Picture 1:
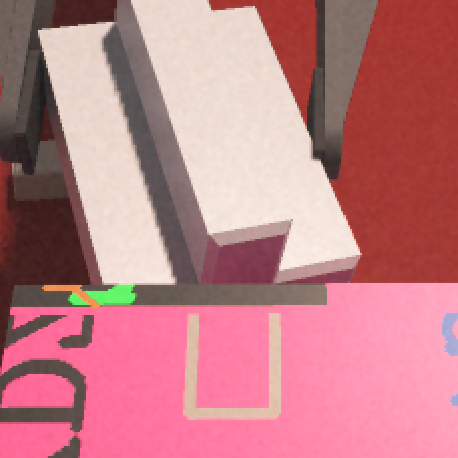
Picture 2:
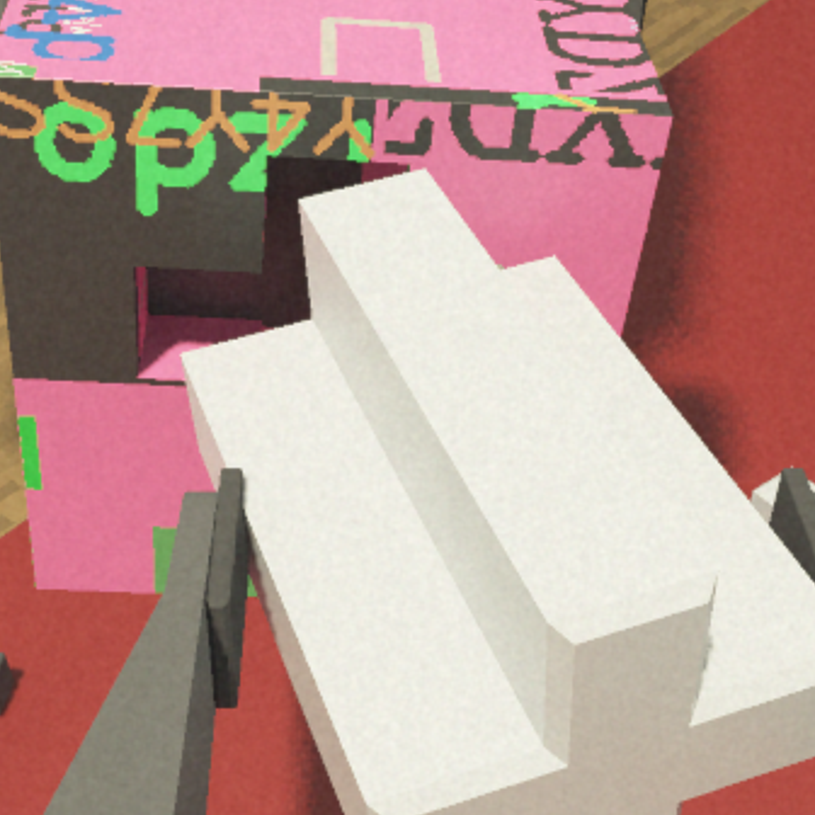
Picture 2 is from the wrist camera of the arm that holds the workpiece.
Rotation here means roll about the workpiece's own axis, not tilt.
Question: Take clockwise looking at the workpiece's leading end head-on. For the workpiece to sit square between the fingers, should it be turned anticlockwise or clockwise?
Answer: anticlockwise

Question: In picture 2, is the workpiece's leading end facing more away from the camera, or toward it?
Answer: away

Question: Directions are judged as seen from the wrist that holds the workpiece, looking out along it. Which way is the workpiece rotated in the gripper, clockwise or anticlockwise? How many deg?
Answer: 4° anticlockwise

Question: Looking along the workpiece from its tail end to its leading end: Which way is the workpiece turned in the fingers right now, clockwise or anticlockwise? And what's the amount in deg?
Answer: 4° anticlockwise

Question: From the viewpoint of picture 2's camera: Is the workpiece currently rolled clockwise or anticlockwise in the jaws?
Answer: anticlockwise
